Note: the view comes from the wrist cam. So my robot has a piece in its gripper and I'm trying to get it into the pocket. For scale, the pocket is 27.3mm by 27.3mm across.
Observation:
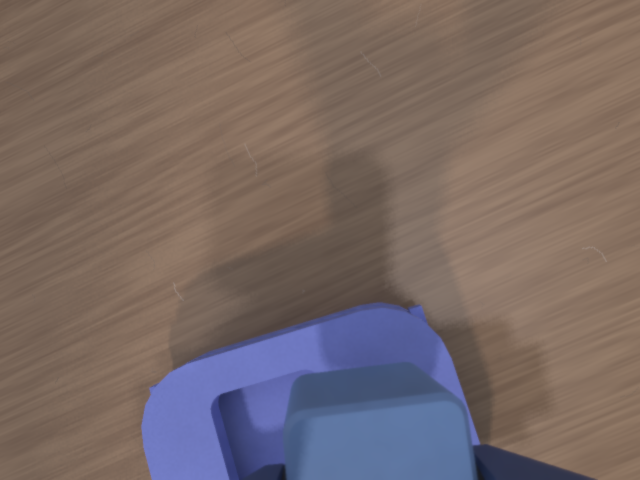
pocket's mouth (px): [278, 440]
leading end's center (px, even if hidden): [362, 435]
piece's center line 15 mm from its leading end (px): [375, 471]
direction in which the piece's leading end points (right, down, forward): [-0.02, 0.11, 0.99]
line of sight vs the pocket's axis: 26°
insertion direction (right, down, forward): [0.10, 0.06, 0.99]
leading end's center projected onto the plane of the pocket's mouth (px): [362, 413]

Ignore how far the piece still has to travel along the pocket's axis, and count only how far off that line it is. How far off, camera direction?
11.1 mm too close to the camera.

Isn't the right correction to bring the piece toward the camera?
No

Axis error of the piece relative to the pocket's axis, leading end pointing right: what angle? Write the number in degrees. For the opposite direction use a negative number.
-6

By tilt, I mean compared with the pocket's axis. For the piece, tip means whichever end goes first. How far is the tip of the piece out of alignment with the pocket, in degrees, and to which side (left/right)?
6 degrees, left

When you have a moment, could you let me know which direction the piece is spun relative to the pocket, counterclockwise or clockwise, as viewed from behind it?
Clockwise

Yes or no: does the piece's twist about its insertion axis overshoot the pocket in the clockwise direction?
Yes

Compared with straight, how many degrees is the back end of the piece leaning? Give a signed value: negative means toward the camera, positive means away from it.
-4°

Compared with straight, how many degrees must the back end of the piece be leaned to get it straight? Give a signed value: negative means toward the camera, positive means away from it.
+4°
